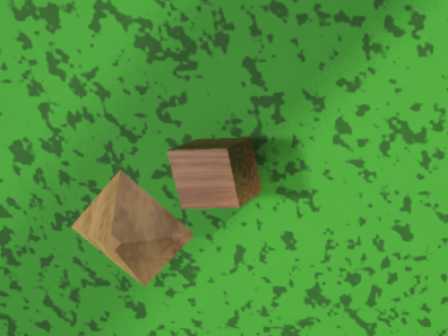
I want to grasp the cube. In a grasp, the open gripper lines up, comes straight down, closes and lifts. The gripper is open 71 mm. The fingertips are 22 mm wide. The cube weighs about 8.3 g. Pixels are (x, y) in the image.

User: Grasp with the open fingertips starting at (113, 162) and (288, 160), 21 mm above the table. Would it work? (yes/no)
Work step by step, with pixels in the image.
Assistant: Way in: clear.
The fingers overlap it by 3 mm from their tips.
Width at the pads: 23 mm
Once gripped, the pads press on it head-on.
Weight: about 8.3 g
Center of mass: (217, 172), 5 mm horizontally from the middle of where it's gripped
The pads can hold that.
Answer: yes
